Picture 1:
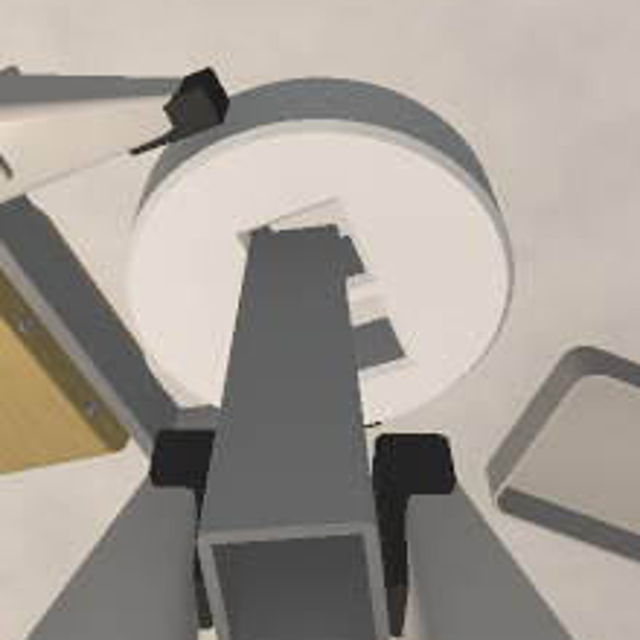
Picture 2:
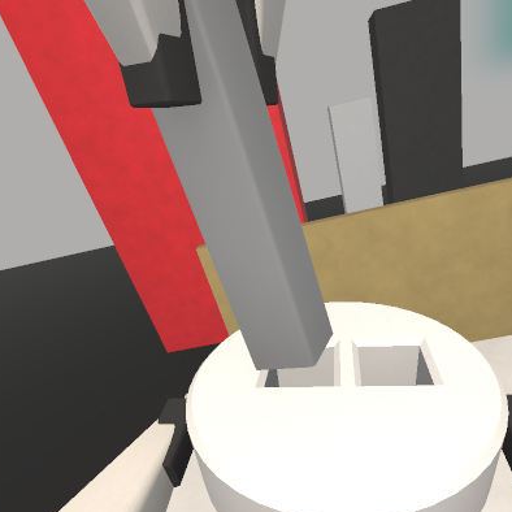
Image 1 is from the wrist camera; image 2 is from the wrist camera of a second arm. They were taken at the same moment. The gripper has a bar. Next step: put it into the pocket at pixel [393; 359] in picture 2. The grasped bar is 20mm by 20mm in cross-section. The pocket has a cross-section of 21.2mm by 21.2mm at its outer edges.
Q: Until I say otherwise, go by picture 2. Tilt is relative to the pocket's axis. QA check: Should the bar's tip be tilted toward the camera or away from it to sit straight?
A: The tip should be tilted 5° away from the camera.

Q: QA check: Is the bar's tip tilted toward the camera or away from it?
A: The tip is tilted 5° toward the camera.

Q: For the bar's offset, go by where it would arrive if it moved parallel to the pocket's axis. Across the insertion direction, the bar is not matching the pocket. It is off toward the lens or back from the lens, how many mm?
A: Toward the lens, 2.3 mm.

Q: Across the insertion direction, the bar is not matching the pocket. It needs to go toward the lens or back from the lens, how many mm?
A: Back from the lens, 2.3 mm.

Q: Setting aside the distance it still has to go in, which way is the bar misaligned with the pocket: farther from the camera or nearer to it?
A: Nearer

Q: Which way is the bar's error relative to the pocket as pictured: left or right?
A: Left

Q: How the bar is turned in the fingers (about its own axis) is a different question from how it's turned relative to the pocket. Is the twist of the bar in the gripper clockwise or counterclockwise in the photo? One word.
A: counterclockwise

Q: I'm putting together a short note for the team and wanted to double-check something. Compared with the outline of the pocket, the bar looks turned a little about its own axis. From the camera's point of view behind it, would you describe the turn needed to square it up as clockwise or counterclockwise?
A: Counterclockwise

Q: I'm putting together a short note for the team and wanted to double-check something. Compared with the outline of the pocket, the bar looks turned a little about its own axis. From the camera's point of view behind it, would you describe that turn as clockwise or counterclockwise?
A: Clockwise

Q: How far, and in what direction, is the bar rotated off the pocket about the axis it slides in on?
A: 15 degrees clockwise

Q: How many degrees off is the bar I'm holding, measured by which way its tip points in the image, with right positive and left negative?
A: 13°
